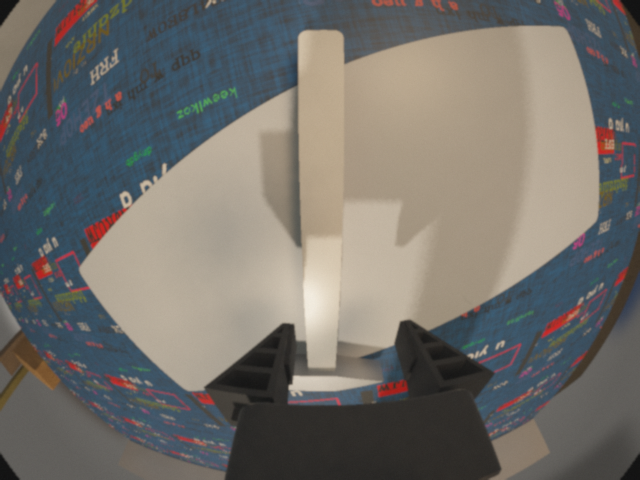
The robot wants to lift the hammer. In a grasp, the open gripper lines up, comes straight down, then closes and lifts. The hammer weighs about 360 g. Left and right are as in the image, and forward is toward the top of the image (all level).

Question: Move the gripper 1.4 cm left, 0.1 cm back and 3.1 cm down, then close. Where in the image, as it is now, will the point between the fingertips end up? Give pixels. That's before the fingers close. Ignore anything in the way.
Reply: (320, 300)

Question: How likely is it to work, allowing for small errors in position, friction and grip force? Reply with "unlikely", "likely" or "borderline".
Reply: borderline

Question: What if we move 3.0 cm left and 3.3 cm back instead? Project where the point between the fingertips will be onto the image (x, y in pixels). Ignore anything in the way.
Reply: (294, 370)

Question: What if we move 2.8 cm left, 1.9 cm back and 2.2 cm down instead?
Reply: (299, 330)

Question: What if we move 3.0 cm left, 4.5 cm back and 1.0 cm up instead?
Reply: (293, 393)

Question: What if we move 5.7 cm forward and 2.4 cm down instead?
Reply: (349, 213)
